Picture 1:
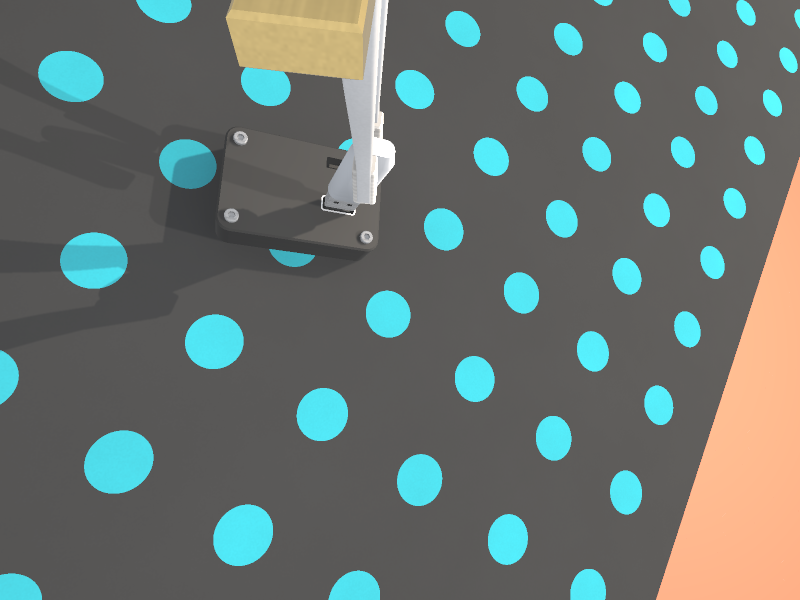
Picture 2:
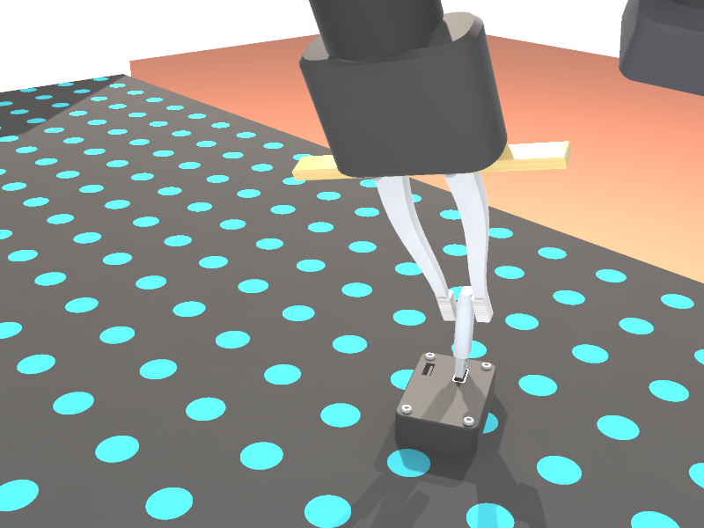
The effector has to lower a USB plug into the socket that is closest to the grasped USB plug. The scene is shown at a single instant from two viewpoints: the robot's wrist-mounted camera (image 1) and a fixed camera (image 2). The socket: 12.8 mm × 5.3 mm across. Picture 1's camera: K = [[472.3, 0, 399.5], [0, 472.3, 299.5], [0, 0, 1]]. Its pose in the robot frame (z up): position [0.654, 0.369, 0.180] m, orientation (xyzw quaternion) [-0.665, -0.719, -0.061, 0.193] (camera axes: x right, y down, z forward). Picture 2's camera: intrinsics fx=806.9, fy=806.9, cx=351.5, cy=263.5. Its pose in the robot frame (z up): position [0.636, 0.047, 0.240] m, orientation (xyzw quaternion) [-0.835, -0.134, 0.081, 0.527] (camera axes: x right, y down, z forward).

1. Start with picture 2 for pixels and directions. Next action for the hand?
It's lined up and straight, so slide it straight in.
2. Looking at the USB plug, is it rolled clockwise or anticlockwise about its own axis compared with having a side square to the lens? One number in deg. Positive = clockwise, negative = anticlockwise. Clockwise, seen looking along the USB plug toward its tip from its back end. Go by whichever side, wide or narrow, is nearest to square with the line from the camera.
9
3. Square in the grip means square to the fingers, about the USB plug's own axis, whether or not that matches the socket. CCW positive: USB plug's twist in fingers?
+7°
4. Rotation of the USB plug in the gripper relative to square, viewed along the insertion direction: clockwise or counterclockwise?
Counterclockwise
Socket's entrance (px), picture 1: [338, 205]
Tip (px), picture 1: [339, 203]
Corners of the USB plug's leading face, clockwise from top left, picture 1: [325, 195], [354, 201], [353, 211], [324, 206]
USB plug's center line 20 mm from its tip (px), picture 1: [353, 183]
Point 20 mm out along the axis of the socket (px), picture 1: [351, 185]
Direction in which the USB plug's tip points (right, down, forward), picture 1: [-0.36, 0.17, 0.92]
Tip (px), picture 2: [460, 371]
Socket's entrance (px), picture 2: [460, 375]
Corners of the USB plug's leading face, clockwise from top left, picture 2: [458, 365], [467, 366], [462, 378], [454, 377]
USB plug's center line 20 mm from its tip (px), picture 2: [463, 339]
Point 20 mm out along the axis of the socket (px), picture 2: [463, 342]
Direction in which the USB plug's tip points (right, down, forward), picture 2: [-0.01, 0.90, 0.43]
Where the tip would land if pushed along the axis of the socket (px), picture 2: [460, 375]
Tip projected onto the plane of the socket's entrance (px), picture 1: [338, 205]
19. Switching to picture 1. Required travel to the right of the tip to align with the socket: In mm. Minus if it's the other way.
0.0
